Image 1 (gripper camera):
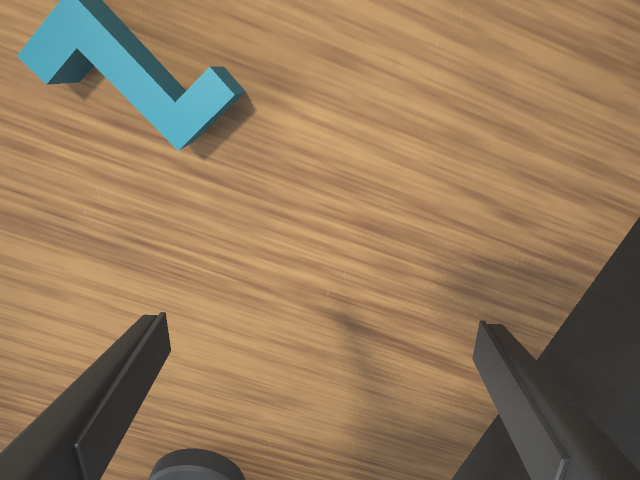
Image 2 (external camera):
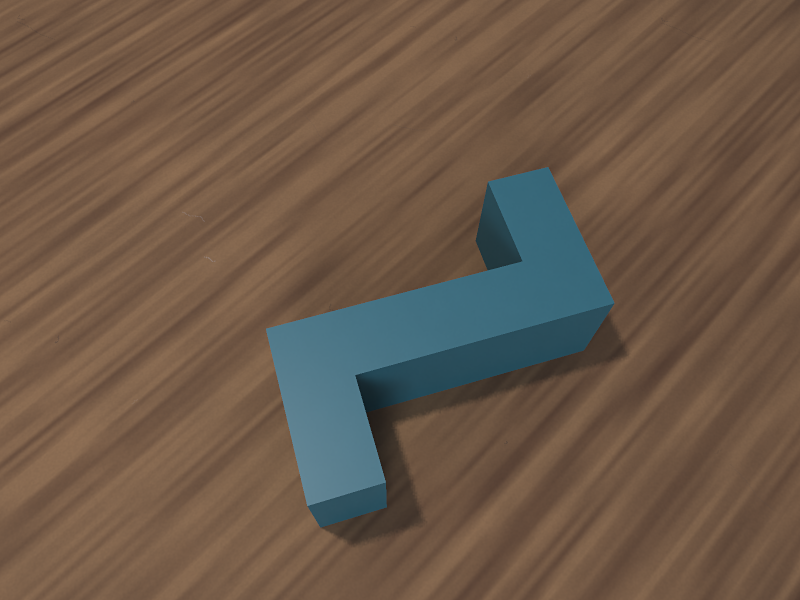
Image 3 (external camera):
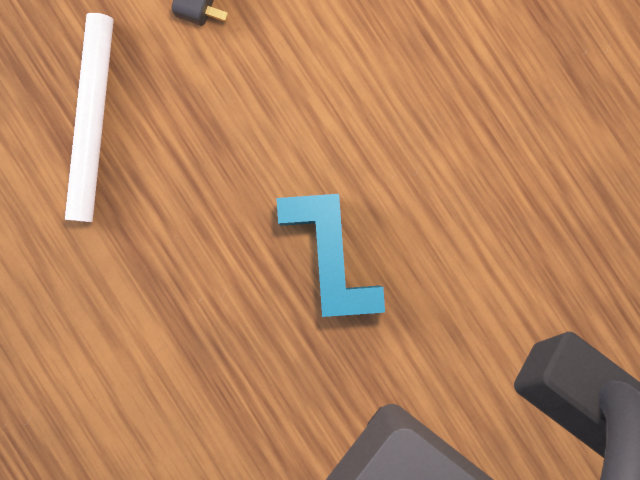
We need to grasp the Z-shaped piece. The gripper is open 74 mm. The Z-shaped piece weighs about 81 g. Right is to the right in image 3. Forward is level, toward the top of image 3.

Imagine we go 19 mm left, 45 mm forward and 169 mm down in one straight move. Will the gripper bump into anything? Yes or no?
Yes
